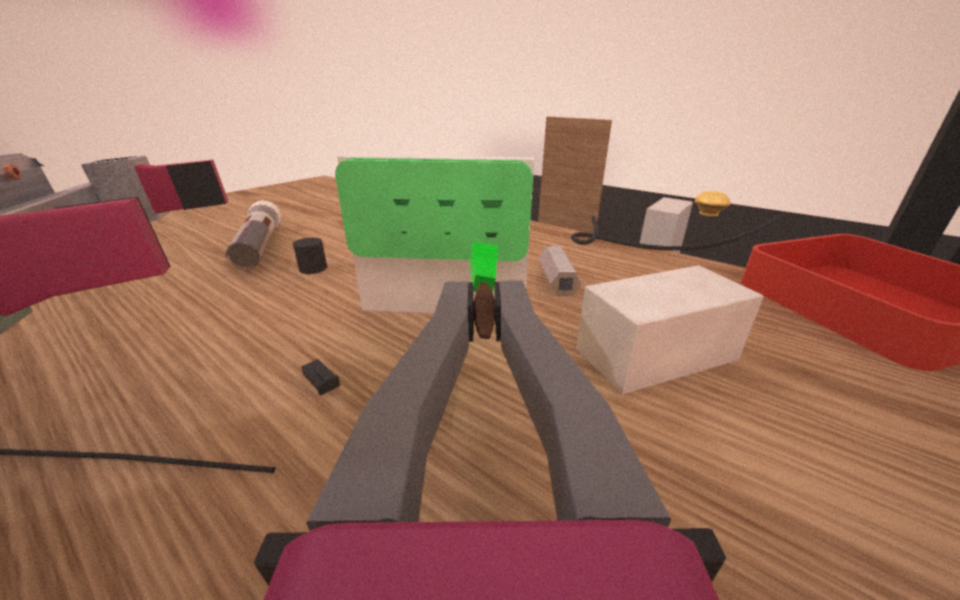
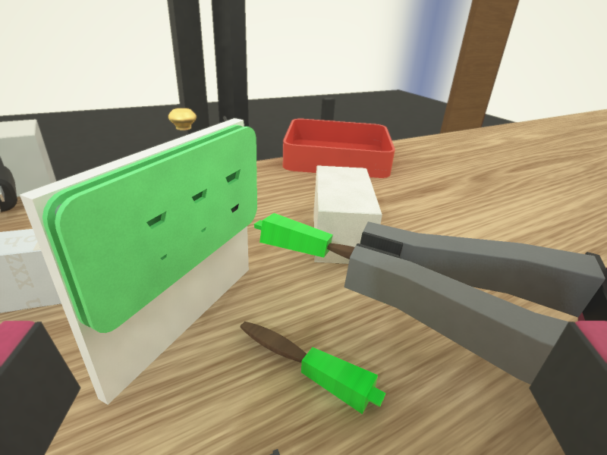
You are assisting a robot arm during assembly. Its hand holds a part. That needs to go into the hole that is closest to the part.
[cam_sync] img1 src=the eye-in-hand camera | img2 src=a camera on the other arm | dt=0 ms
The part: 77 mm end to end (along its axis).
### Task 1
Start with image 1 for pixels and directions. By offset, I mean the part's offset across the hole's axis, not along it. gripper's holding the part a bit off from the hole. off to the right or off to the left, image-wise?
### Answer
to the left
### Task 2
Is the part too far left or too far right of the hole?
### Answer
left
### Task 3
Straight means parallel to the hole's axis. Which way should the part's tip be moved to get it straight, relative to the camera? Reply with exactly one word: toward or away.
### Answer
away
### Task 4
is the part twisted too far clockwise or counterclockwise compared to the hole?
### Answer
clockwise
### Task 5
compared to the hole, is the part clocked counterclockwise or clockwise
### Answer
clockwise
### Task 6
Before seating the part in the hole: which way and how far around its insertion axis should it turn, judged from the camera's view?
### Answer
counterclockwise 10°
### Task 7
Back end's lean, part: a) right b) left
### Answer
a
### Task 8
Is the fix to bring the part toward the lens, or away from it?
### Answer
Toward the lens, 3.5 mm.
